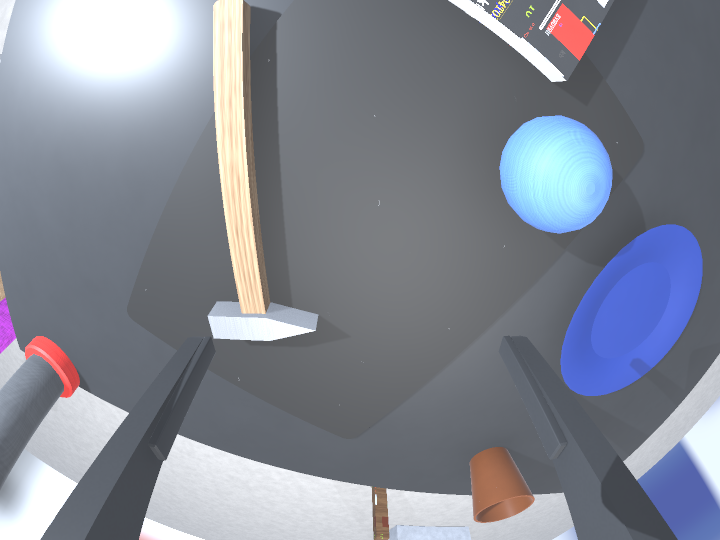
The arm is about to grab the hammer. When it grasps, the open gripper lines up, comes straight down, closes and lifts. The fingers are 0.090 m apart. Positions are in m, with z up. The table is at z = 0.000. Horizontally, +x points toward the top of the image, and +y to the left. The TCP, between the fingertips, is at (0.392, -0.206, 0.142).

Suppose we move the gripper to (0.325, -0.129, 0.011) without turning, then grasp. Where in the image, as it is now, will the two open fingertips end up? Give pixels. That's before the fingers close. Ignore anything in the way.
(202, 302) and (313, 304)

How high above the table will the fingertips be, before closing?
0.011 m

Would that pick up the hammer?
Yes

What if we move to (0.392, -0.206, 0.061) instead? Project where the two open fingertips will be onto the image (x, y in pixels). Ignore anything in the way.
(270, 245) and (443, 245)

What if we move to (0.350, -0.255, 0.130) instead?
(368, 408) and (563, 390)
